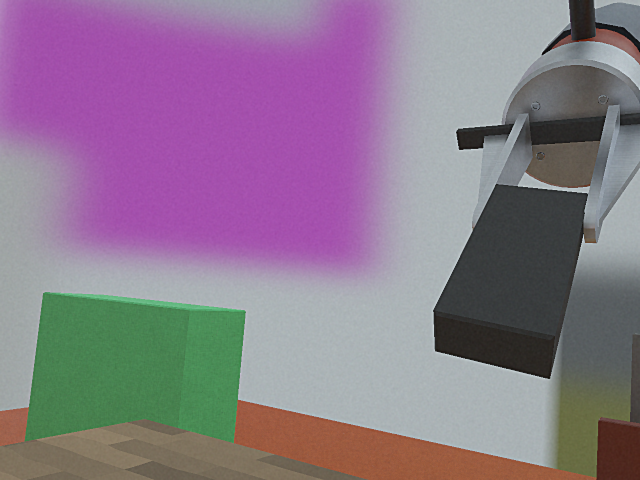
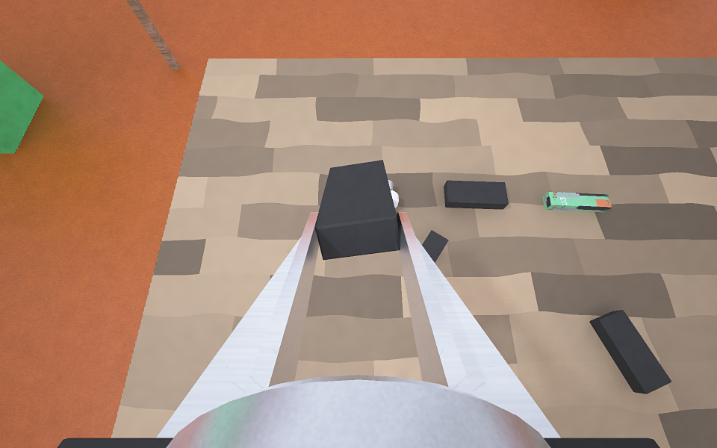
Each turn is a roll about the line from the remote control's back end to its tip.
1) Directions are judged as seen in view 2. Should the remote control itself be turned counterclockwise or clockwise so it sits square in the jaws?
Clockwise

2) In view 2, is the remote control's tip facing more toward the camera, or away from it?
Away

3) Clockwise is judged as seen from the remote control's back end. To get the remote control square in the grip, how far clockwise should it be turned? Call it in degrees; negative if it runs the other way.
9

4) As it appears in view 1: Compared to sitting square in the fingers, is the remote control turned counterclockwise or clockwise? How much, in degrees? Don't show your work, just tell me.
Clockwise, 9°
